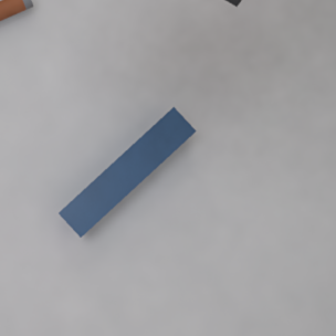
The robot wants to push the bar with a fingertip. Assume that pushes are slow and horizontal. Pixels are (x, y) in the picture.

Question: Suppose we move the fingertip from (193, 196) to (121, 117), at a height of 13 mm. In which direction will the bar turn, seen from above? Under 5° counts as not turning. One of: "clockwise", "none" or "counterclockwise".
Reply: counterclockwise
